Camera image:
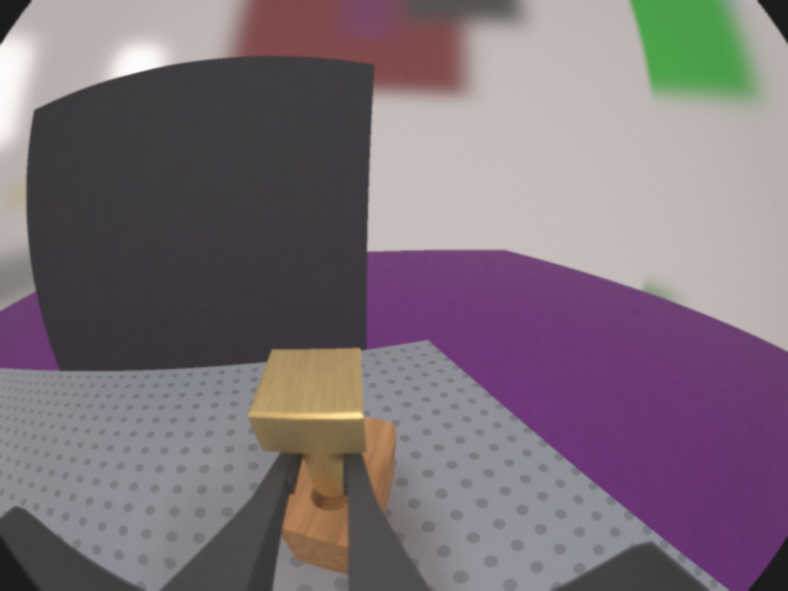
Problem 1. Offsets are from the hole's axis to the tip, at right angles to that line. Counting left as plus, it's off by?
-0.9 mm

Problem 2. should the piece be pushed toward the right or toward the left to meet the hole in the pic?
toward the left

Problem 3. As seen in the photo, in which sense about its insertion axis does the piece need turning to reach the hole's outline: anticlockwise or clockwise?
clockwise

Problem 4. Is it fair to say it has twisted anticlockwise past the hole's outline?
Yes

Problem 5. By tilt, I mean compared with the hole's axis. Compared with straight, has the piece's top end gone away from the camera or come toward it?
Toward

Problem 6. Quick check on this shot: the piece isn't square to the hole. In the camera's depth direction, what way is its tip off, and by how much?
Away from the camera, 6°

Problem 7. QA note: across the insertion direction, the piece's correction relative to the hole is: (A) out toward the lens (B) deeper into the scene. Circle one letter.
A

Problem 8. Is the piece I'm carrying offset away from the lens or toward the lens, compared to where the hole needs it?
It's offset away from the lens.

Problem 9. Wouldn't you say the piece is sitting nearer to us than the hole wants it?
No

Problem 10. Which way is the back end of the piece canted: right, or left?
It's canted left.

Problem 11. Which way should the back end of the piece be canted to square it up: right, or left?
It should be canted right.

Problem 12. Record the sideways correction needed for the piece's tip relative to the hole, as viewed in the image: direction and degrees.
Left, 3°
